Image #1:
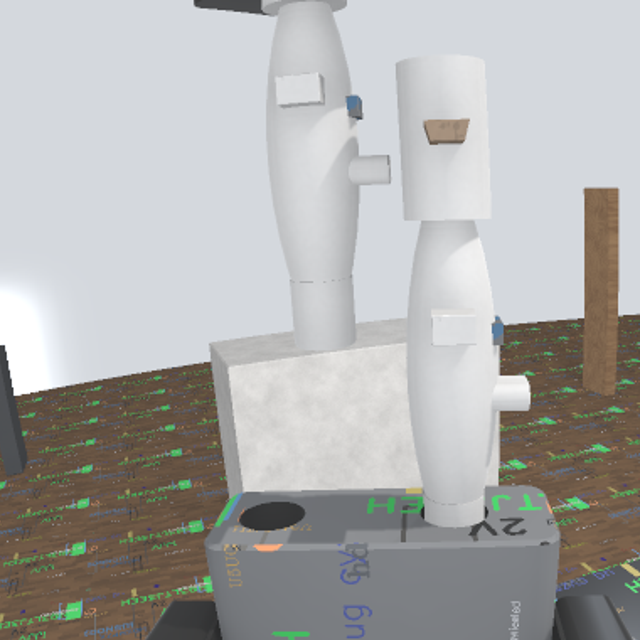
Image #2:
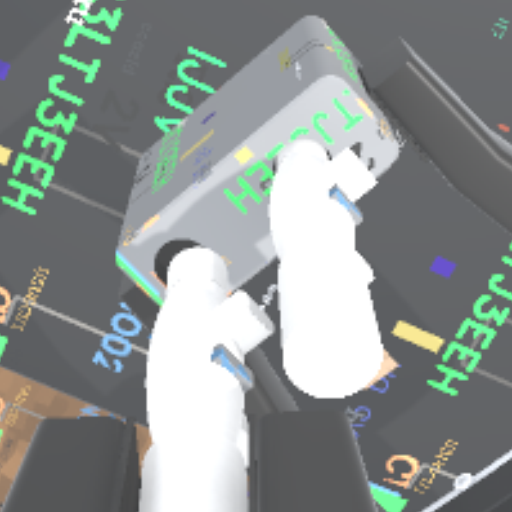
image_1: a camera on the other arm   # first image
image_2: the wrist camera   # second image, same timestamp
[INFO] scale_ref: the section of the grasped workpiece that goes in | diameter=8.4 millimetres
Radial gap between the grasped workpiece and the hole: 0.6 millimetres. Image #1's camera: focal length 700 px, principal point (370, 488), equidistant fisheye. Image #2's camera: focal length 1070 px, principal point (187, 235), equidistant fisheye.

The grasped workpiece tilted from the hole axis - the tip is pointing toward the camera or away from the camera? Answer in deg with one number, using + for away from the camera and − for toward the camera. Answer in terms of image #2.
-1
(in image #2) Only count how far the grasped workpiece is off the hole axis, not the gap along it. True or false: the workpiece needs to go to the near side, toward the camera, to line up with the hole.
False
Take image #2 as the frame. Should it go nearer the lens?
No
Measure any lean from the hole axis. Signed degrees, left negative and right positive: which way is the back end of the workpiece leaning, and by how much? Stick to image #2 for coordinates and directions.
+2°
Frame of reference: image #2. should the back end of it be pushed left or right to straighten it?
left
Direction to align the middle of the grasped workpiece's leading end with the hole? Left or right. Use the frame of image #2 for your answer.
left
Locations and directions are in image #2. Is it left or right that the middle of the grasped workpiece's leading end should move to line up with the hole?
left
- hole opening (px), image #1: (272, 515)
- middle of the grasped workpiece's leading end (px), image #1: (325, 343)
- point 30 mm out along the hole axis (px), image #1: (248, 306)
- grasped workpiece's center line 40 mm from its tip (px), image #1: (307, 50)
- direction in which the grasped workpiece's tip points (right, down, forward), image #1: [0.05, 0.90, 0.43]
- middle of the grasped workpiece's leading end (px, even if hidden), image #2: (197, 273)
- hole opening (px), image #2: (182, 265)
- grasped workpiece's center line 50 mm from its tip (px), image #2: (193, 494)
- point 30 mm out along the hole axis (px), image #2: (172, 355)
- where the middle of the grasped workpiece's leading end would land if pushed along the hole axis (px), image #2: (202, 210)
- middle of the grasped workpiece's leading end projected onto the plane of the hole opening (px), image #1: (338, 499)
